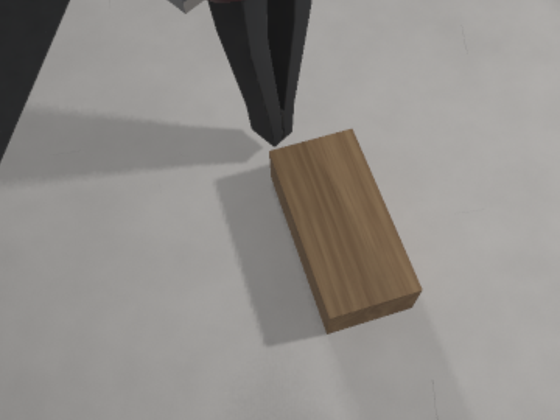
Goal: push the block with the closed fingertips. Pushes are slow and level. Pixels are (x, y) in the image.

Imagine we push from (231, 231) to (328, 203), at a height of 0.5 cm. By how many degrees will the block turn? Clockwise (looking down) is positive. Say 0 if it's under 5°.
33
